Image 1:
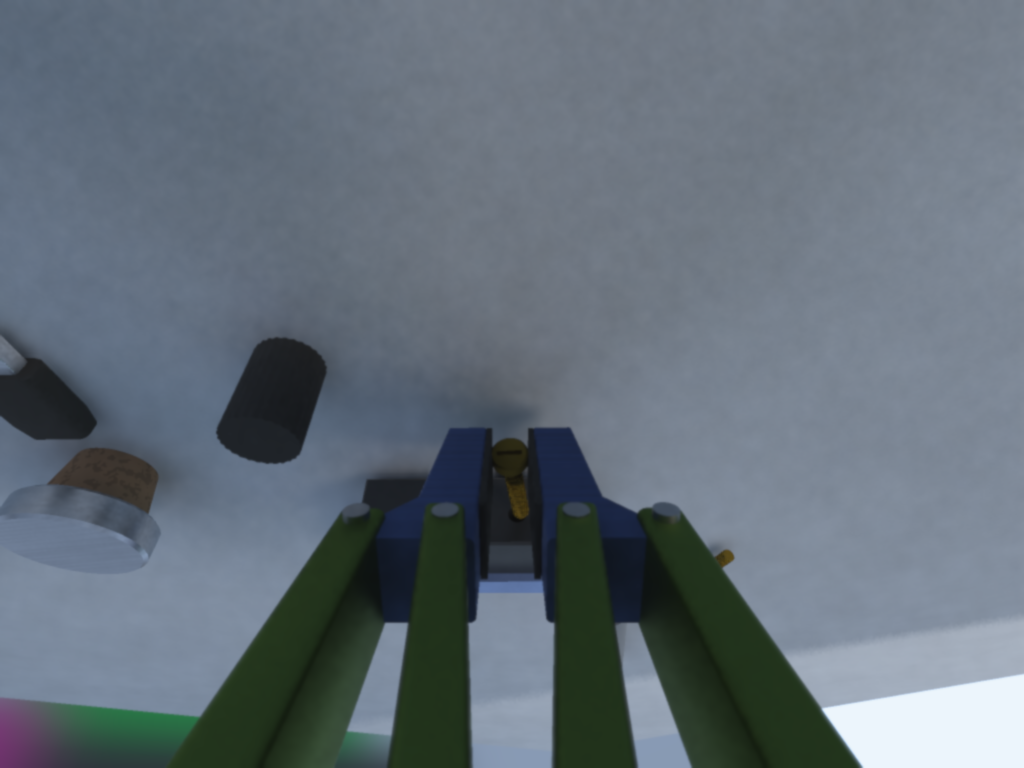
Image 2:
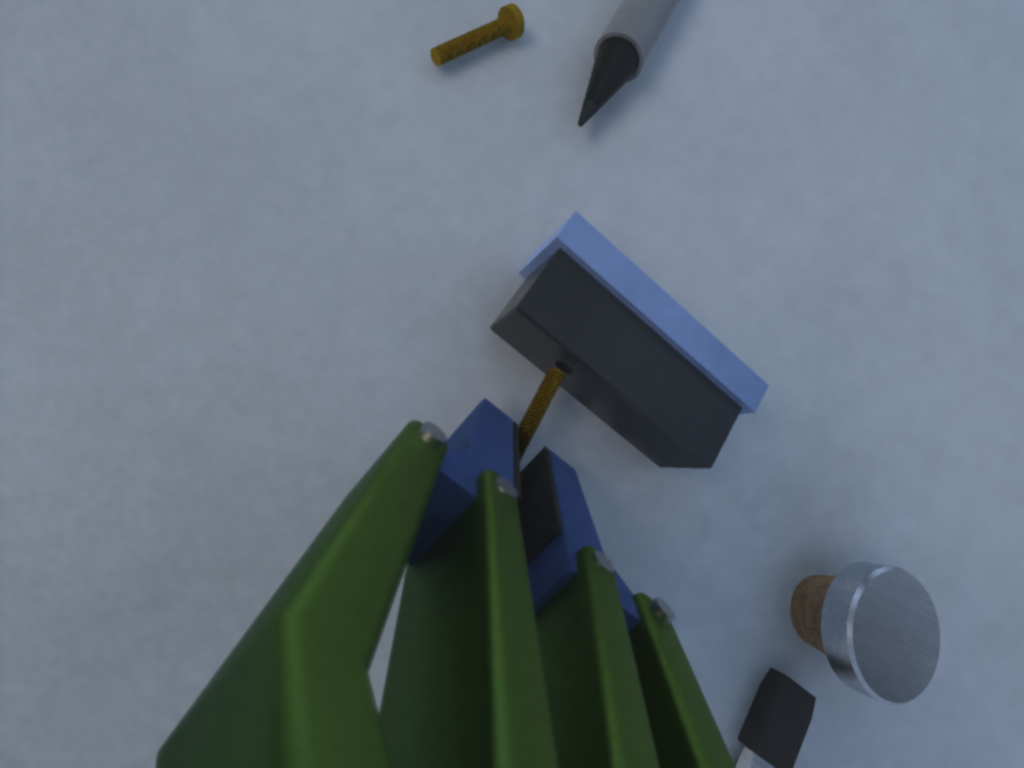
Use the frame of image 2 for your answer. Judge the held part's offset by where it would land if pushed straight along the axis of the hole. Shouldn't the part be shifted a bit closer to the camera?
No
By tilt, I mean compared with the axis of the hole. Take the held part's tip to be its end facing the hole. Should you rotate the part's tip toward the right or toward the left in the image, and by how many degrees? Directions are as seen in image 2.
Toward the right, 6°
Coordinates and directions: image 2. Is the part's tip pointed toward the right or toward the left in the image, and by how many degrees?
Toward the left, 6°
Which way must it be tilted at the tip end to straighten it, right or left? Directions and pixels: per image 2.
right
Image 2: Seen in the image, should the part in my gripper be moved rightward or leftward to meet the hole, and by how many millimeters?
Rightward, 0.9 mm
